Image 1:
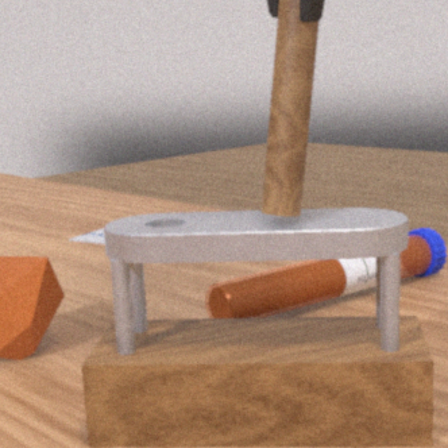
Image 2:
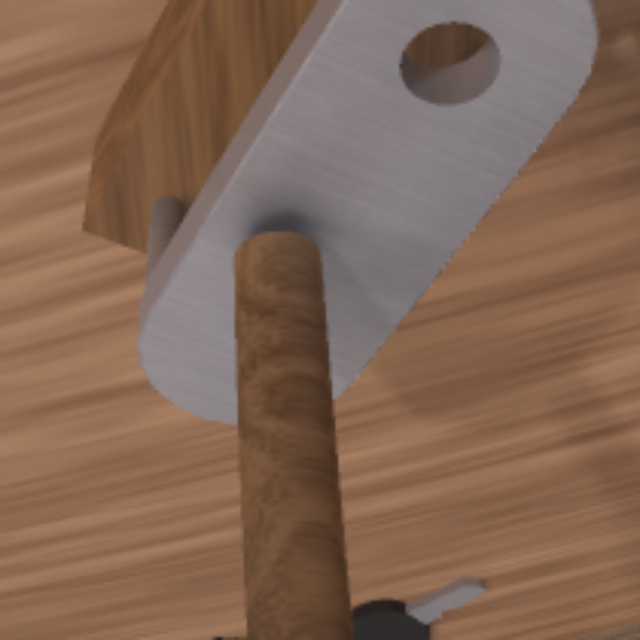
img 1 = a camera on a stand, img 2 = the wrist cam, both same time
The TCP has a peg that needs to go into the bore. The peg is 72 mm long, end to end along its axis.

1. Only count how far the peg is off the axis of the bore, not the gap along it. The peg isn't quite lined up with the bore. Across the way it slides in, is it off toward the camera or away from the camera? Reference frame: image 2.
away

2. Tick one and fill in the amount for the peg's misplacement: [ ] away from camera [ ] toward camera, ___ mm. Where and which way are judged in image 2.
Away from camera, 24.4 mm

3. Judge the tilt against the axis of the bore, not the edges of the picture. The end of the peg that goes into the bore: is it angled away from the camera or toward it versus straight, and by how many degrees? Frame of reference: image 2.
Toward the camera, 8°

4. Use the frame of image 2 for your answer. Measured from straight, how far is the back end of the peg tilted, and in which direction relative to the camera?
8°, away from the camera

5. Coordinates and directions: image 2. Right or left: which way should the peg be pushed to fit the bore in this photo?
It should be pushed to the right.

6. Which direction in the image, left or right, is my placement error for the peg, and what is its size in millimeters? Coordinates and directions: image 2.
Left, 21.9 mm
